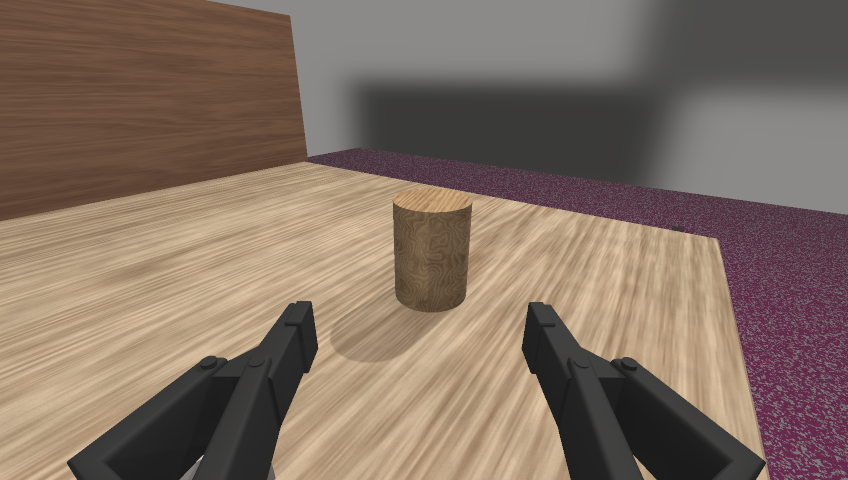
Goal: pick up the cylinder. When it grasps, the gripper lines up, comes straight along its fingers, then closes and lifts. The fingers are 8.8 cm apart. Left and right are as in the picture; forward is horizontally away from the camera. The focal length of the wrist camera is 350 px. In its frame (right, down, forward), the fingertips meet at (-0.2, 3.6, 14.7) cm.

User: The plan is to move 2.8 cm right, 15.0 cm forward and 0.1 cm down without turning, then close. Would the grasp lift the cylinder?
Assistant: No

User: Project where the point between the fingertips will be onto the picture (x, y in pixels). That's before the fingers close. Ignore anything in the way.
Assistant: (456, 210)
